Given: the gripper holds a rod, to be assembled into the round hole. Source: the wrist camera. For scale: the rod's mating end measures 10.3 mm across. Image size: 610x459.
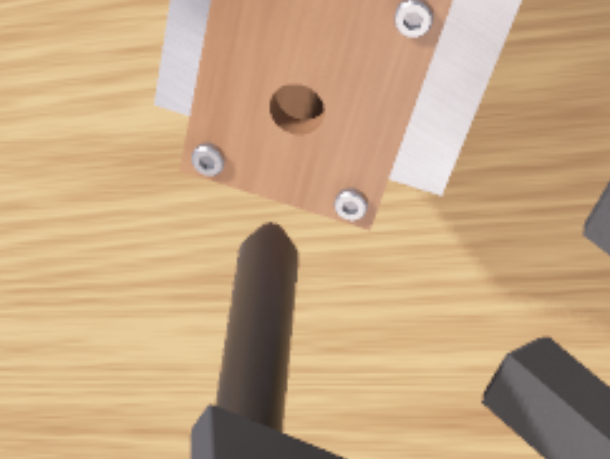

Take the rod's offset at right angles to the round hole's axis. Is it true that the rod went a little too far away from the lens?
Yes

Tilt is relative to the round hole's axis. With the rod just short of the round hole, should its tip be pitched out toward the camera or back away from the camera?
Out toward the camera

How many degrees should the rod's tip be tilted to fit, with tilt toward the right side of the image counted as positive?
8°

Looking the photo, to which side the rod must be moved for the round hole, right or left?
Left
